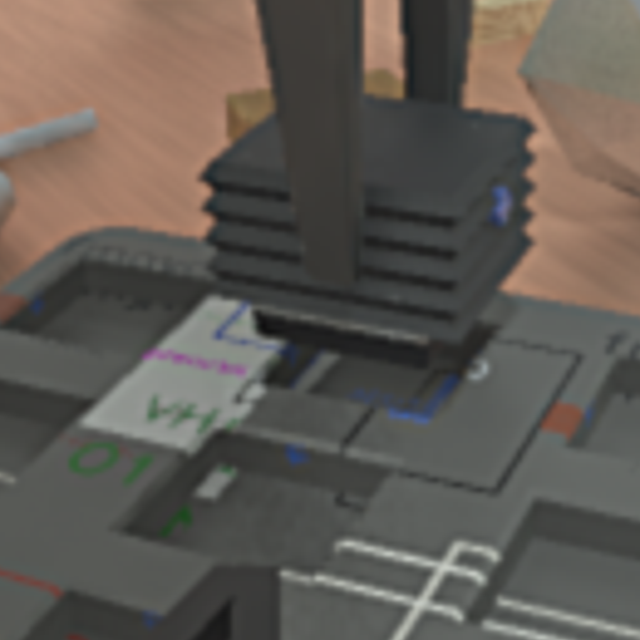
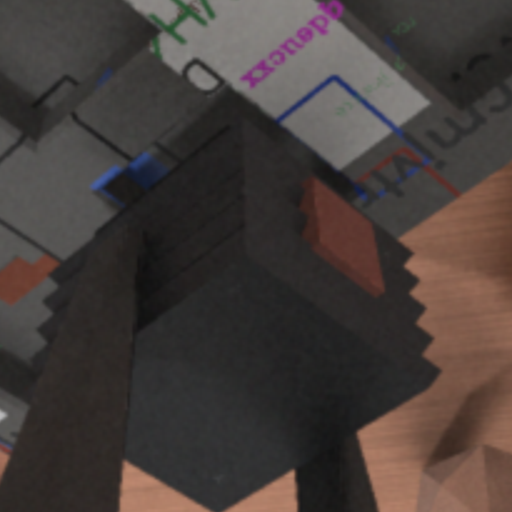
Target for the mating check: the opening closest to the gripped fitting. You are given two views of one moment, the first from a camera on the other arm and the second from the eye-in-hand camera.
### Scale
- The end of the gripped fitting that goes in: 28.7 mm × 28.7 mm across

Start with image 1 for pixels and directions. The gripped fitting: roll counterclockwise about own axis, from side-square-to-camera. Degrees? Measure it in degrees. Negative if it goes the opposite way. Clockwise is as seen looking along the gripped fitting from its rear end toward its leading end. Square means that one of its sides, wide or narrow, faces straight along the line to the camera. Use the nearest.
-24
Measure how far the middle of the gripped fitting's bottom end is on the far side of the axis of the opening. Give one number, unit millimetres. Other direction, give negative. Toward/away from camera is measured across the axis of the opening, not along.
0.0
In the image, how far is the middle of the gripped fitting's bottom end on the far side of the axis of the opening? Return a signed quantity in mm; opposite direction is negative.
0.0
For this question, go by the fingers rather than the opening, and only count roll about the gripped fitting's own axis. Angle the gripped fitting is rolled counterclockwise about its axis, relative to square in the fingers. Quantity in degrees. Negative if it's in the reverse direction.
0
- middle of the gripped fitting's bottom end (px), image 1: (376, 312)
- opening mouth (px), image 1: (377, 352)
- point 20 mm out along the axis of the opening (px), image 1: (374, 238)
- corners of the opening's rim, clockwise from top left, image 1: (332, 296), (494, 326), (429, 415), (255, 379)
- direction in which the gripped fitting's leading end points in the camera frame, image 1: [0.03, 0.85, 0.53]
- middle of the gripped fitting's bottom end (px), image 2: (228, 224)
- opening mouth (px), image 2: (228, 192)
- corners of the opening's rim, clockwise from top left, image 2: (100, 192), (227, 87), (357, 191), (229, 283)
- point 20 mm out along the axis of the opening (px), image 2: (229, 291)
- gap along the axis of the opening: 7.1 mm
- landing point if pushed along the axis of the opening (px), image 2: (228, 192)
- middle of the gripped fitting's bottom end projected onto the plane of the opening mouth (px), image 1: (377, 352)
